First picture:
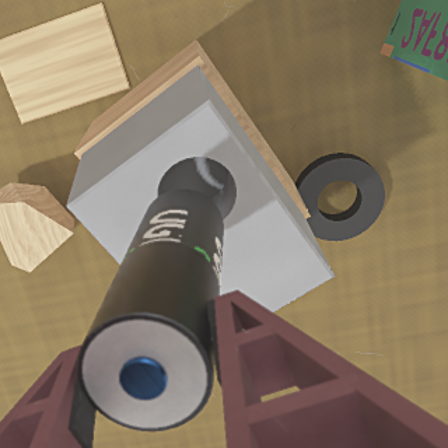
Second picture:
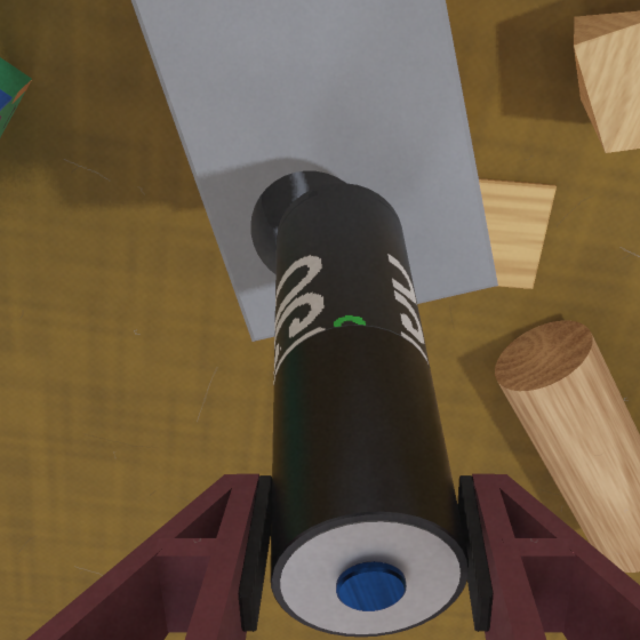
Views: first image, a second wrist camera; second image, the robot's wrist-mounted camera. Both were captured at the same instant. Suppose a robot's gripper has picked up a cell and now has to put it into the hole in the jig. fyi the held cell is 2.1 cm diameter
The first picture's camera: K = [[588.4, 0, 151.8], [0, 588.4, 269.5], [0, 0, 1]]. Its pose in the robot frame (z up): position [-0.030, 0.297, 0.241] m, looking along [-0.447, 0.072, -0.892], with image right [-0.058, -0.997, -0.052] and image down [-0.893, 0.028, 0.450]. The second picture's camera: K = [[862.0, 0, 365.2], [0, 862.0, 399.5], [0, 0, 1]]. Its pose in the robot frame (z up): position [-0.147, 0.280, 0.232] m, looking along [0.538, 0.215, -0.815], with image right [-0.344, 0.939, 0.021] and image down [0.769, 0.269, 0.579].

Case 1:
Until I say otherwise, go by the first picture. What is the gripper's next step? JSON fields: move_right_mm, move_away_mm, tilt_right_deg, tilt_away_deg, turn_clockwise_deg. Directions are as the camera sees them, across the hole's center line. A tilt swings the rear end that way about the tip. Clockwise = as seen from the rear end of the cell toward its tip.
{"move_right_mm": 4.7, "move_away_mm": -3.7, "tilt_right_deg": 6, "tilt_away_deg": 9, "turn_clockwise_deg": 0}
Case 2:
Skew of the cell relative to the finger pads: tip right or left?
right
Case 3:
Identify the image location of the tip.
x=183, y=227
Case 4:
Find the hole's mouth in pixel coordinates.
x=196, y=194
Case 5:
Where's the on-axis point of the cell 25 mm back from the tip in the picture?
x=173, y=264
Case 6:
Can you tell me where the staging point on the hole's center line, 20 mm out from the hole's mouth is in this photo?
x=202, y=227
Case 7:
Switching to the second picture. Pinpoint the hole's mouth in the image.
x=311, y=230
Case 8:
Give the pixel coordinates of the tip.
x=340, y=240
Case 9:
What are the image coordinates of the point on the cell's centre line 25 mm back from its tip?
x=347, y=328
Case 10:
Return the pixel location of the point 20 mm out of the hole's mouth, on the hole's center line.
x=304, y=273
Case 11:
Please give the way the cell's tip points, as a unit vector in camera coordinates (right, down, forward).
[-0.07, -0.65, 0.76]
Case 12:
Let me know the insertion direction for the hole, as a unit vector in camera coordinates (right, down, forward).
[0.00, -0.51, 0.86]
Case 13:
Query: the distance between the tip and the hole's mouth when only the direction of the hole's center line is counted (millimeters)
11.2 mm
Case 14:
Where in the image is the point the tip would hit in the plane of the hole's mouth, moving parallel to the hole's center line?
x=341, y=218
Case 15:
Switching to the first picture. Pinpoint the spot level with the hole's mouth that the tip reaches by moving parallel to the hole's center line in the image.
x=181, y=209
